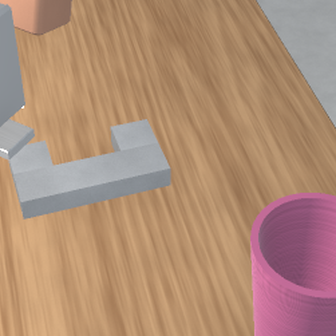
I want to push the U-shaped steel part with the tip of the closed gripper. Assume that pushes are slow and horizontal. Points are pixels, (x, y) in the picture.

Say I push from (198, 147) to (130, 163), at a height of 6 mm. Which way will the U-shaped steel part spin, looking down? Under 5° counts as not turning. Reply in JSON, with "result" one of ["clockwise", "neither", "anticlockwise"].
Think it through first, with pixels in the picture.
In the picture, it goes mostly left.
The center of mass is at (89, 170).
The push's line passes through the center of mass.
Pushing left, through the center of mass, slides it with almost no turn.
Answer: {"result": "neither"}
